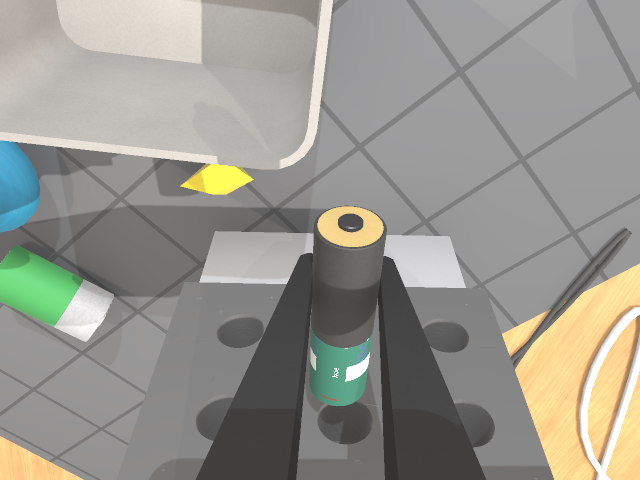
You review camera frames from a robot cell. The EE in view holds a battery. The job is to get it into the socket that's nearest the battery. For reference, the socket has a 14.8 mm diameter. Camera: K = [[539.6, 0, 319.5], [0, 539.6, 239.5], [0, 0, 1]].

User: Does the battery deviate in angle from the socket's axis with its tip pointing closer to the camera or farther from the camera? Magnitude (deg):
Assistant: farther, 3°
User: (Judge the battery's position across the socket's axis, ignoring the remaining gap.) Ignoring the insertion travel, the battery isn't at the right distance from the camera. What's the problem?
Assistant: It's too far from the camera.
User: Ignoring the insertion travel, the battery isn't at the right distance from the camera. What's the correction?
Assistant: Bring it closer to the camera.
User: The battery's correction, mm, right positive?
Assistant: 3 mm
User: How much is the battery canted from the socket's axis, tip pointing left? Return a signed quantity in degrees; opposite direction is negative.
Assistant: +1
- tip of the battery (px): (337, 382)
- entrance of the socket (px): (345, 419)
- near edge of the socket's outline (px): (343, 444)
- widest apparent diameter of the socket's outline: 56 px
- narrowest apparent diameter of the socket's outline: 47 px
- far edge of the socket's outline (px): (346, 397)
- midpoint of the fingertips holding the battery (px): (346, 261)
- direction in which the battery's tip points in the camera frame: [-0.03, 0.78, 0.63]
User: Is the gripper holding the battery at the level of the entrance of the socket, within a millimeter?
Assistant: no
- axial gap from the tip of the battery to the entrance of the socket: 13 mm
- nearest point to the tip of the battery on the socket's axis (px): (347, 388)
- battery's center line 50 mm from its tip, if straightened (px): (346, 216)
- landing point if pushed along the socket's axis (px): (335, 414)
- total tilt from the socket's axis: 4°
